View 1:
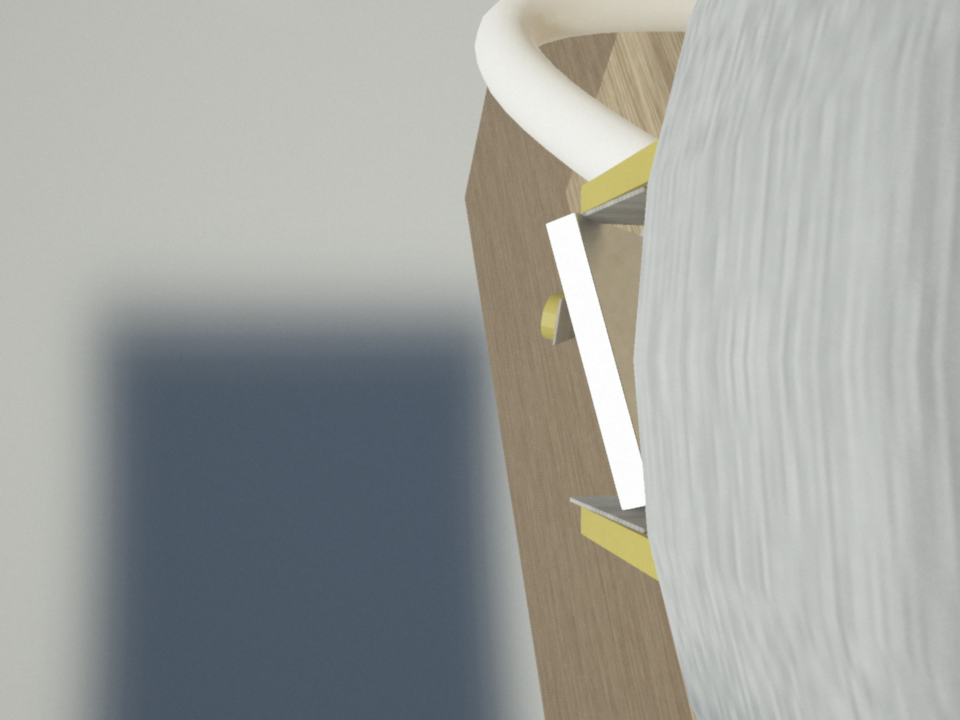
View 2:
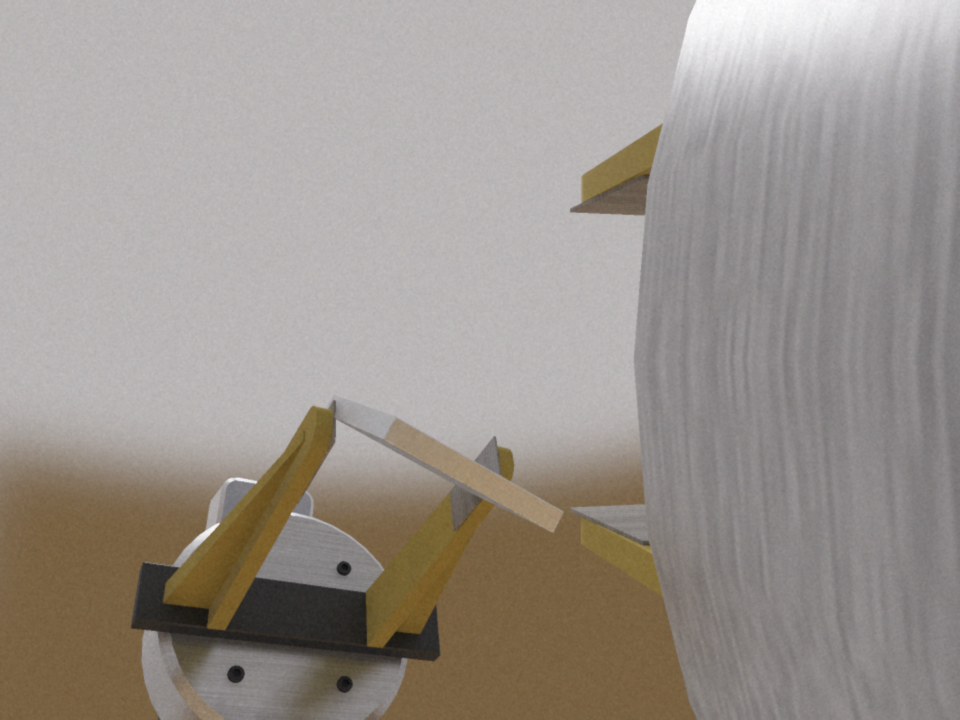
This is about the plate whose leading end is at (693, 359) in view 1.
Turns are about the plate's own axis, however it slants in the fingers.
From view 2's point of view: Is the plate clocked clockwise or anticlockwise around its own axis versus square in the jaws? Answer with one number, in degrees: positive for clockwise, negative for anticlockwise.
16

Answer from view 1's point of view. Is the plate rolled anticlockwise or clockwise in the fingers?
Anticlockwise

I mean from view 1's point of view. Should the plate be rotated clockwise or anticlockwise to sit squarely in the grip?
Clockwise
